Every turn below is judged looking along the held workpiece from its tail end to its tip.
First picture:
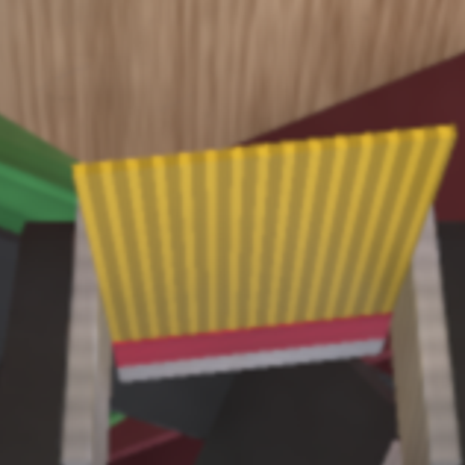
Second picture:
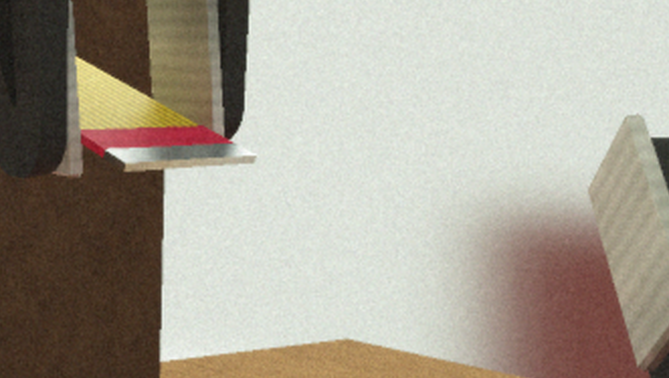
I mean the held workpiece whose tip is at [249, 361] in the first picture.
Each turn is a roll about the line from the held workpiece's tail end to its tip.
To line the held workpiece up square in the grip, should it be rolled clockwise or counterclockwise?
clockwise

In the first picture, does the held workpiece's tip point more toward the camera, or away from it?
away

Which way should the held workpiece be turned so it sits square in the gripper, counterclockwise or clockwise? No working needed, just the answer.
clockwise
